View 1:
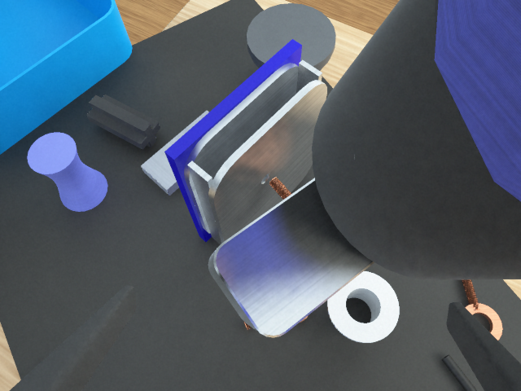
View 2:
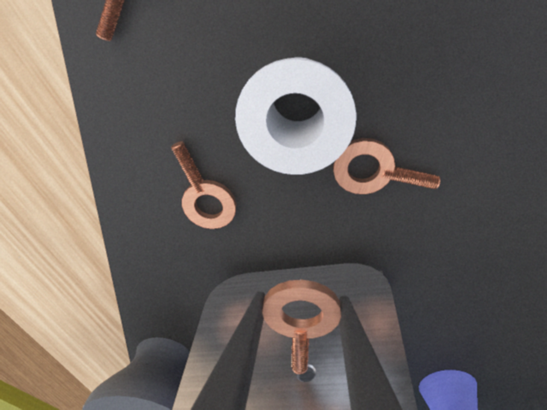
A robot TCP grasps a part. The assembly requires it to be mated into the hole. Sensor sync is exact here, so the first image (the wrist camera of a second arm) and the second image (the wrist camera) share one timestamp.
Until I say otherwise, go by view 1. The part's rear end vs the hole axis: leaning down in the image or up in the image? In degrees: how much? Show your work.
Tip at (273, 180)
10 mm back along its center line: (284, 193)
If it were straight, that would be at (286, 191)
The difference has a component of 2.9 px down in the image
At about 1.78 px/mm, that's 2.9 / 1.78 = 1.6 mm
Its rear end leans asin(1.6 / 10) = 9° that way, so its tip points up in the image
So: 9° down
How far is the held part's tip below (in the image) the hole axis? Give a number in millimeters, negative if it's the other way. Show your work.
Tip at (273, 180), hole at (265, 178)
Gap along the axis ≈ 4.1 mm
Pushed straight in, it lands at (267, 176)
Its miss has a component of 3.0 px up in the image
Scale that way ≈ 1.75 px/mm
Offset = 3.0 / 1.75 = 1.7 mm
So: -1.7
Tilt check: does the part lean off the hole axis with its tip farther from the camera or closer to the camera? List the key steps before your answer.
If it were straight, the part would be seen about 73° from end-on
It's seen about 66° from end-on
Its rear end leans 73 - 66 = 7° closer to the camera, so its tip points farther from the camera
So: farther
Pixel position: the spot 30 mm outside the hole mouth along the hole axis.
(306, 210)
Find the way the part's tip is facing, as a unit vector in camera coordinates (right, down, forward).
[-0.60, -0.70, 0.40]
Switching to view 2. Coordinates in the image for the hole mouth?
(306, 373)
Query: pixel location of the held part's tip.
(299, 367)
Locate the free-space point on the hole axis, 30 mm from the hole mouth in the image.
(291, 319)
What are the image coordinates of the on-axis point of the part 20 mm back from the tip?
(300, 334)
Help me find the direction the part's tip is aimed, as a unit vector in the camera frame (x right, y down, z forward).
[0.02, 0.81, 0.59]
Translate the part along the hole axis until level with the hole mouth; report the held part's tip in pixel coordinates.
(301, 373)
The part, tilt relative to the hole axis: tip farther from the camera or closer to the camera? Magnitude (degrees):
6° farther
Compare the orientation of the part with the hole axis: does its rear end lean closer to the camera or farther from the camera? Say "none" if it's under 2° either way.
closer
